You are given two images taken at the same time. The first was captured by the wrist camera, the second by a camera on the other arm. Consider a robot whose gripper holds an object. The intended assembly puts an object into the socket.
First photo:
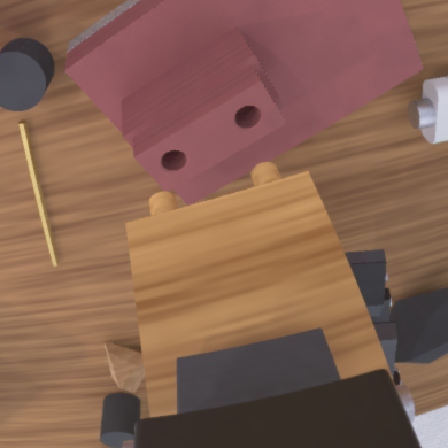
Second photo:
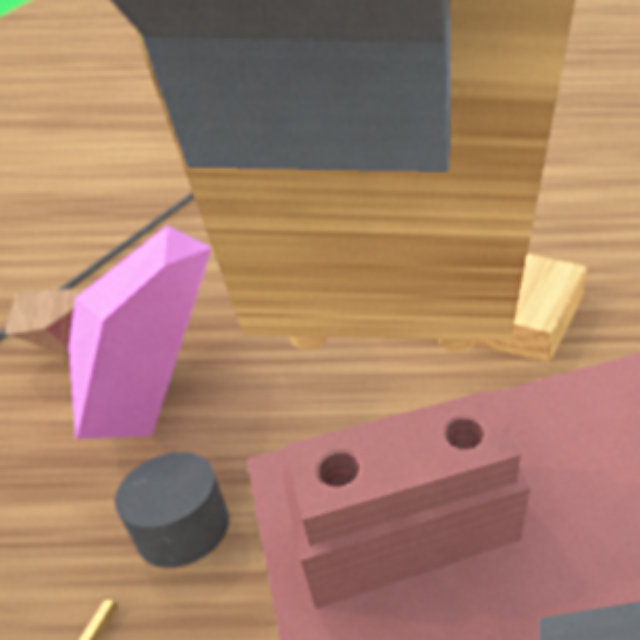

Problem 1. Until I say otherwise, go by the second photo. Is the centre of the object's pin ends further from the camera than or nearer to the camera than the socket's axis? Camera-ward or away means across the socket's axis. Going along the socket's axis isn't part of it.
further

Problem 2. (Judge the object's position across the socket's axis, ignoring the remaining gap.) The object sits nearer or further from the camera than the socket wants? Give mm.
Further, 6 mm.

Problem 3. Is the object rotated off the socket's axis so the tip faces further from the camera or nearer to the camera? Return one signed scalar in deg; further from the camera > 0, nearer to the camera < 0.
+9

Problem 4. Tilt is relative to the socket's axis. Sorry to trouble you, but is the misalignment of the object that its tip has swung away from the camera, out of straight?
Yes

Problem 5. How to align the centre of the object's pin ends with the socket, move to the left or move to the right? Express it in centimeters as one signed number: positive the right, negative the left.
+0.2

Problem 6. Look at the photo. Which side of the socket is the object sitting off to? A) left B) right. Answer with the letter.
A

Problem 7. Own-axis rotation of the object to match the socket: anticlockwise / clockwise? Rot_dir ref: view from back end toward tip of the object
anticlockwise

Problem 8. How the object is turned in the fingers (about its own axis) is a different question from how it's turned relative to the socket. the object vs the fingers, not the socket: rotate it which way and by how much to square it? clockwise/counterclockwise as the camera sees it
clockwise, 2°

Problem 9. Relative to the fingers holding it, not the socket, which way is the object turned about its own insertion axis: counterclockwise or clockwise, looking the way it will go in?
Counterclockwise
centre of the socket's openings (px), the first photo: (210, 140)
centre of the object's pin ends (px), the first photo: (212, 184)
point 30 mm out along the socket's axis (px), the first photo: (233, 217)
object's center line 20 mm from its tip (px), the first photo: (233, 258)
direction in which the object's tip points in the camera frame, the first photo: [-0.10, -0.70, 0.70]
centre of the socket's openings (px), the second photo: (403, 449)
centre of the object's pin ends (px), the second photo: (383, 337)
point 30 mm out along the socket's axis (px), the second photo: (396, 335)
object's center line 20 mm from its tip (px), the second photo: (377, 256)
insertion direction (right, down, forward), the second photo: [-0.04, 0.69, 0.73]
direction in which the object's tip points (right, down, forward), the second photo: [-0.07, 0.57, 0.82]
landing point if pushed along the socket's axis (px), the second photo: (390, 424)
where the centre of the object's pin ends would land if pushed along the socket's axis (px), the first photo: (197, 126)

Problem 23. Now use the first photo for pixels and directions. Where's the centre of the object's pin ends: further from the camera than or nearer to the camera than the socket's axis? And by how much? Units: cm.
0.6 cm nearer

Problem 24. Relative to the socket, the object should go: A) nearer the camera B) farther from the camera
B
